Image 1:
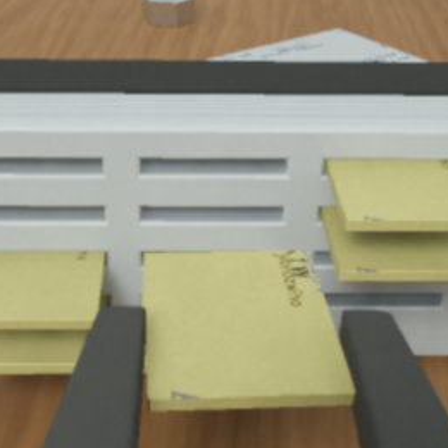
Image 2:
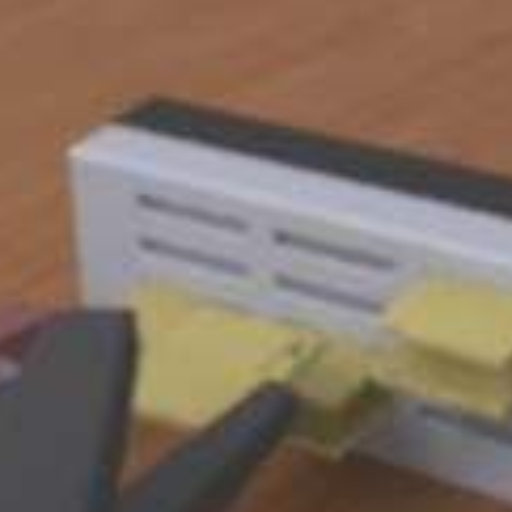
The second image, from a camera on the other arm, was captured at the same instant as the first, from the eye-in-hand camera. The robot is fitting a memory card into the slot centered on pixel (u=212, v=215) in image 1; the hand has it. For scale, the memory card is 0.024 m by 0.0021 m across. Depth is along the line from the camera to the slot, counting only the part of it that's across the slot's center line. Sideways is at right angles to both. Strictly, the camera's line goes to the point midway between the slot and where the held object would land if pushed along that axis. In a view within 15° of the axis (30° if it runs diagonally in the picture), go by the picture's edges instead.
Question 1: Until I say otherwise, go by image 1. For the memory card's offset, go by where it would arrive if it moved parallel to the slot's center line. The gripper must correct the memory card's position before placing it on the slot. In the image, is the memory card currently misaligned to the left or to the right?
To the right
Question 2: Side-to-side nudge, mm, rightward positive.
-1.7 mm
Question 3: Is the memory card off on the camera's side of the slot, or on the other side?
the camera's side
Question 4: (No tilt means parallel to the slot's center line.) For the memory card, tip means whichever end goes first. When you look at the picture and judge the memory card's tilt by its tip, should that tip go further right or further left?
The tip should go further right.
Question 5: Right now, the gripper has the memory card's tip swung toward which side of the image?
Left
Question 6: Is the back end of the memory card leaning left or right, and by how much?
Right, 2°
